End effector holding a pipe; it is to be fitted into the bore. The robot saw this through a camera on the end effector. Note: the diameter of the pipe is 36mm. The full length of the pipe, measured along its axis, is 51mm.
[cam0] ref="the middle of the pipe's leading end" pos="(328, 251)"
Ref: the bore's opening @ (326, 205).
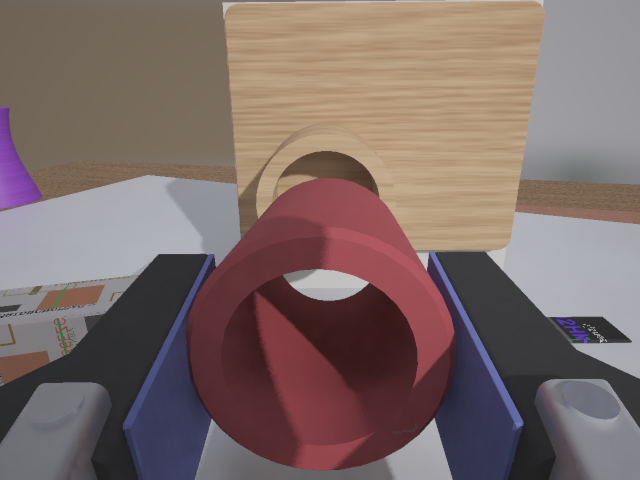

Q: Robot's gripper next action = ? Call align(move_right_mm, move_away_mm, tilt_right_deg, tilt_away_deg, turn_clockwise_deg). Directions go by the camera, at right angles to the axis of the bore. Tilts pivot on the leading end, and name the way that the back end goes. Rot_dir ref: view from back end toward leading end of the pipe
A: align(0.0, 0.1, 2, 5, 0)
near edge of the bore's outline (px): (323, 151)
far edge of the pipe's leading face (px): (331, 319)
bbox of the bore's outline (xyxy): [272, 151, 379, 254]
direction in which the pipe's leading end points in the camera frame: [0.04, -0.26, 0.97]
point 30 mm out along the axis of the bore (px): (327, 234)
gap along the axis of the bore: 4.27 cm
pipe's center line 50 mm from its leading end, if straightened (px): (334, 388)
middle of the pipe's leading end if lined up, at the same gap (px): (328, 252)
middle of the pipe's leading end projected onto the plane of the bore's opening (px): (325, 205)
